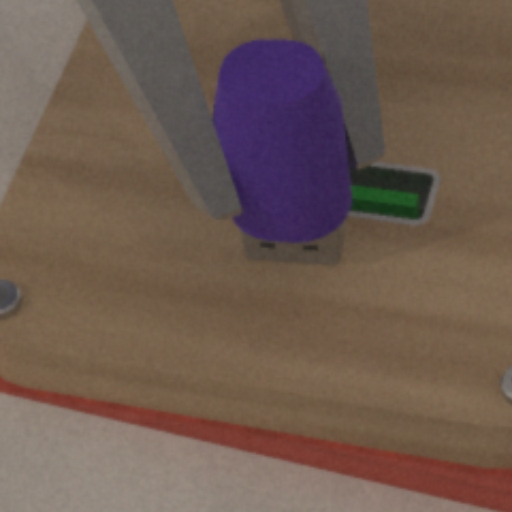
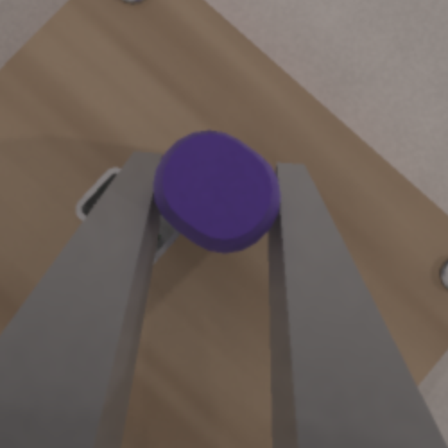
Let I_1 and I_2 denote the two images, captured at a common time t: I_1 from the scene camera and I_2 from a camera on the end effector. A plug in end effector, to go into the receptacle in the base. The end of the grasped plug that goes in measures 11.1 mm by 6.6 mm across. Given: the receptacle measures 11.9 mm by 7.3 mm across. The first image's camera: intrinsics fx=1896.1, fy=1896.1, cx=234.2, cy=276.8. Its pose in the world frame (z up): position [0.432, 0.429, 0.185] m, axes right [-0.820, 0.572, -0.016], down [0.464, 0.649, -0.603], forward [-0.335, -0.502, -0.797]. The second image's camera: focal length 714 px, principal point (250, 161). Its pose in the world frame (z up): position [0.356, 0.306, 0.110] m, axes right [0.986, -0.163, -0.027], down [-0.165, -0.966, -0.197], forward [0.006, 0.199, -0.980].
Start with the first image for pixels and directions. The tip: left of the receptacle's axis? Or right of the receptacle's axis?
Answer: left

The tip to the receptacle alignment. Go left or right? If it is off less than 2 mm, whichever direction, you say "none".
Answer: right

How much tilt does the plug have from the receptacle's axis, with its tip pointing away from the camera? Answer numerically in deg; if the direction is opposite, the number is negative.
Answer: 0.0

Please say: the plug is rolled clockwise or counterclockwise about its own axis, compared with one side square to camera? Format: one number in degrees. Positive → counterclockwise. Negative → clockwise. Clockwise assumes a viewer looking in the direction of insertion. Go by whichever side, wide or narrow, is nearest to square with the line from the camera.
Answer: -15.8

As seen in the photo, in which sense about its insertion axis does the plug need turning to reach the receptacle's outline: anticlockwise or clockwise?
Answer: clockwise

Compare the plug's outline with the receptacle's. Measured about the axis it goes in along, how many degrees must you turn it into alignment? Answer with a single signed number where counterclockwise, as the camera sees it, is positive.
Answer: -5.7 degrees

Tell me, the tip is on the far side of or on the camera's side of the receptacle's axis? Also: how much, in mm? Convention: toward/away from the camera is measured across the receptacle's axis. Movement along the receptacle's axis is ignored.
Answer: camera's side, 6.3 mm

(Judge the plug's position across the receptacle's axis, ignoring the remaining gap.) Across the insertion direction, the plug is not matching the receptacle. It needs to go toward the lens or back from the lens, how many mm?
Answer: Back from the lens, 6.3 mm.

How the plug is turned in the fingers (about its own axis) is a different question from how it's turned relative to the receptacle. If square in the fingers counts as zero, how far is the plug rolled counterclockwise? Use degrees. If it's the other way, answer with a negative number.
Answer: -31.9
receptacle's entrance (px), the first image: (379, 191)
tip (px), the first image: (296, 241)
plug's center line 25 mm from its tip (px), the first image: (273, 90)
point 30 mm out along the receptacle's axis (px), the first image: (362, 3)
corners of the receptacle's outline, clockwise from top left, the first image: (337, 161), (435, 174), (421, 221), (322, 207)
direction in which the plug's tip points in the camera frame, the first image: [0.12, 0.62, 0.77]
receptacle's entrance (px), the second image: (128, 218)
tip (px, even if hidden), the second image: (216, 204)
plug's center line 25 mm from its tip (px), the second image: (217, 188)
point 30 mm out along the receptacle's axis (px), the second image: (92, 204)
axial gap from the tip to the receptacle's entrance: 0.2 mm
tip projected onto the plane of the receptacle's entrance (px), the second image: (216, 204)
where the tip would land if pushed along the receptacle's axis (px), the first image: (296, 242)
